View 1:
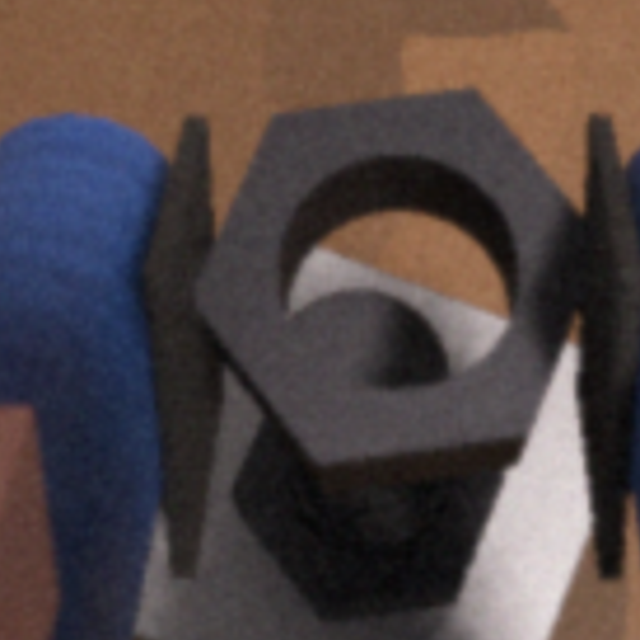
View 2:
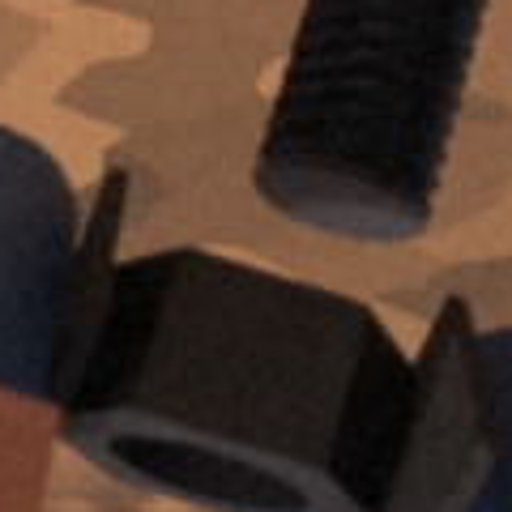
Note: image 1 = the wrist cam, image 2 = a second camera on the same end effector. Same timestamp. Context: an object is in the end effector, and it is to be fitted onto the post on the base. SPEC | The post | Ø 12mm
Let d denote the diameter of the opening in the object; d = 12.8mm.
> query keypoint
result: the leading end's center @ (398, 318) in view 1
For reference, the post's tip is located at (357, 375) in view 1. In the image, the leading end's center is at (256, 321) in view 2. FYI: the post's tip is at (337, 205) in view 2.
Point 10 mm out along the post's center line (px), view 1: (352, 330)
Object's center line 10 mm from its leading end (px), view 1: (398, 270)
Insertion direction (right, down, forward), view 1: [0.00, 0.32, 0.95]
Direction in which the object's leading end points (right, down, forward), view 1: [-0.01, 0.29, 0.96]
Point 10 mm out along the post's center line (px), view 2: (294, 352)
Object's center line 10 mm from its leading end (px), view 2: (209, 472)
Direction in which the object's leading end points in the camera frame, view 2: [0.28, -0.91, 0.30]
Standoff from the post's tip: 8.6 mm
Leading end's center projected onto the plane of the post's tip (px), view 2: (294, 196)
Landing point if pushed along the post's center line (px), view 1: (399, 358)
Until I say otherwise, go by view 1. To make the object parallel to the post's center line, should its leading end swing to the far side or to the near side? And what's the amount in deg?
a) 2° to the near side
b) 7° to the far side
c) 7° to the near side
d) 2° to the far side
a
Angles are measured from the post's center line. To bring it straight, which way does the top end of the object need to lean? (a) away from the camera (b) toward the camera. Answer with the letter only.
a
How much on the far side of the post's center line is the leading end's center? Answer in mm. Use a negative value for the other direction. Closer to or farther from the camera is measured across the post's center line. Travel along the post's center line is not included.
0.9
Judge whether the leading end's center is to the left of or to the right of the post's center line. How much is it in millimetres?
2.7 mm right
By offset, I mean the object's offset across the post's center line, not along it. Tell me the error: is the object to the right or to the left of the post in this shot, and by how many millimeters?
To the right, 2.7 millimeters
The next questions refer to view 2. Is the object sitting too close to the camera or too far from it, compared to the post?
Too far
